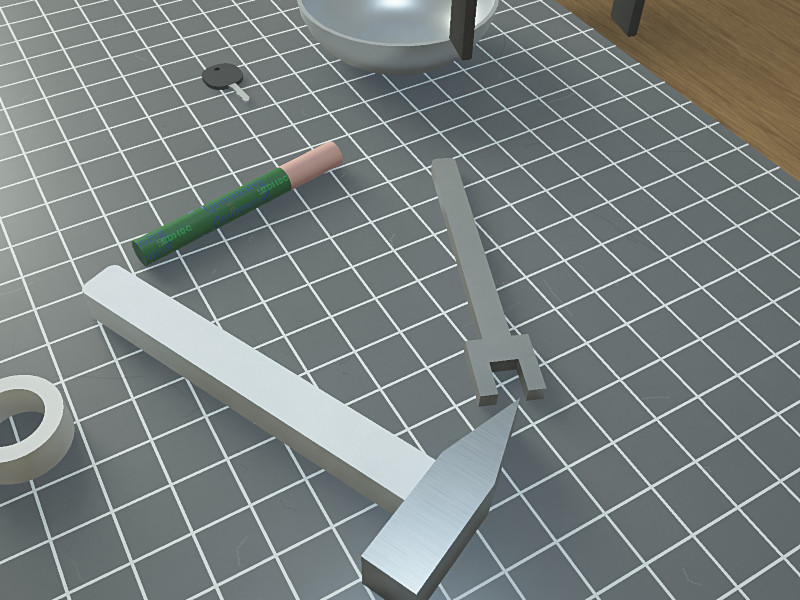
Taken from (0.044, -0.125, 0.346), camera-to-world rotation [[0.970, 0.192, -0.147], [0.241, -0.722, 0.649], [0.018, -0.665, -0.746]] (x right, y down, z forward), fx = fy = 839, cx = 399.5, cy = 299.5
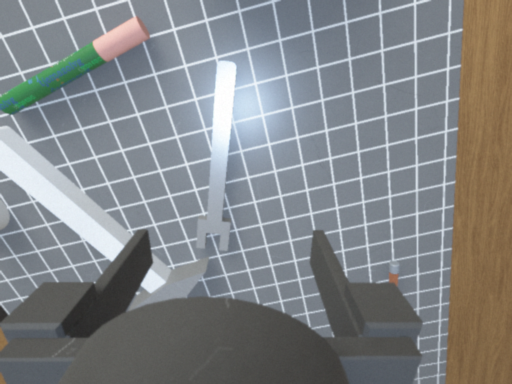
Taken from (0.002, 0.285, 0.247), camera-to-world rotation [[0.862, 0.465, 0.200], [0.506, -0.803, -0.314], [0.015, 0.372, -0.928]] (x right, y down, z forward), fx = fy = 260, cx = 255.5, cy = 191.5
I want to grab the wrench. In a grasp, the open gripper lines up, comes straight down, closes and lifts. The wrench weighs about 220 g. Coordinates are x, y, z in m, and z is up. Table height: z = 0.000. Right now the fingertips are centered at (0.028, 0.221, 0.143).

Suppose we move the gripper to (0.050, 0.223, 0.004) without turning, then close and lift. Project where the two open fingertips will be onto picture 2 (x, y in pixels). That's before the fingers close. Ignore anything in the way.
(224, 173) and (300, 174)

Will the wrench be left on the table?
Yes.
